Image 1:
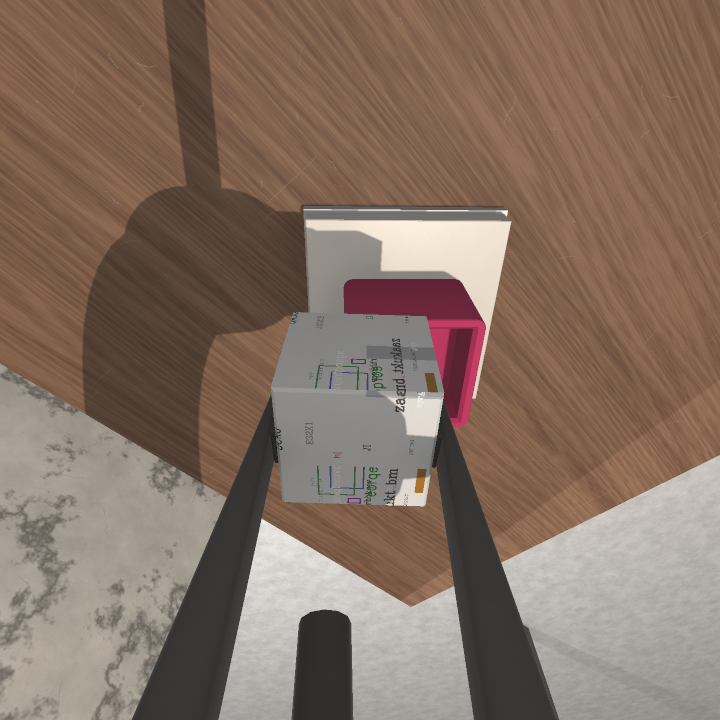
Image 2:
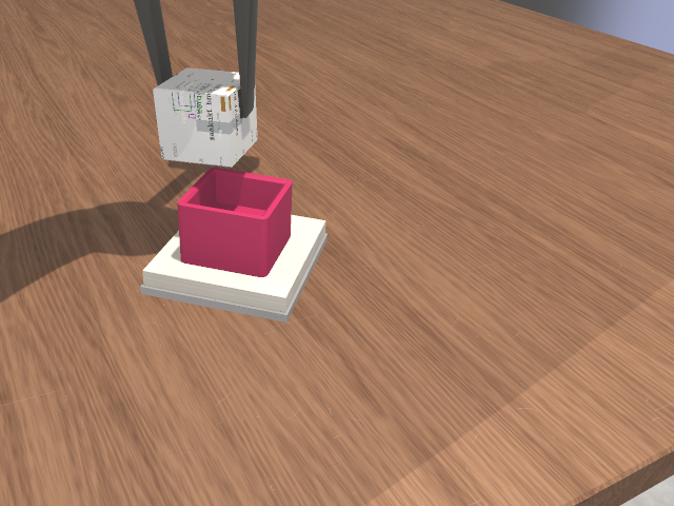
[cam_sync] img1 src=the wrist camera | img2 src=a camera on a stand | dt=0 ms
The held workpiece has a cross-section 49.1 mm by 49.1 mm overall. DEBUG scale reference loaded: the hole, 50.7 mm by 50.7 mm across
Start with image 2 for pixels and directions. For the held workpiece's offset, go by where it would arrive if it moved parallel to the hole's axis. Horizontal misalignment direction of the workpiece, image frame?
left
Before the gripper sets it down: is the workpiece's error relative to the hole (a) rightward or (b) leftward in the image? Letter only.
b
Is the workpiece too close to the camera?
No.
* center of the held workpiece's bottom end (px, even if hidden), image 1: (358, 367)
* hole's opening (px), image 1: (410, 378)
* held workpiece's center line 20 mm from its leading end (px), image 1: (357, 398)
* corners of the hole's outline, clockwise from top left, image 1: (356, 331), (474, 330), (457, 420), (355, 421)
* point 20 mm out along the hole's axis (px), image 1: (417, 406)
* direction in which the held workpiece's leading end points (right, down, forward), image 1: [0.01, -0.55, 0.83]
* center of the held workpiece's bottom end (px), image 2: (211, 150)
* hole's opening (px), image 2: (237, 191)
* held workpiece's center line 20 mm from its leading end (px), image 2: (209, 121)
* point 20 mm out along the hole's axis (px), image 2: (236, 163)
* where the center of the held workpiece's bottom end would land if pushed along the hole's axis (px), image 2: (212, 174)
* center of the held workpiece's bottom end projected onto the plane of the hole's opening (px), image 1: (356, 344)
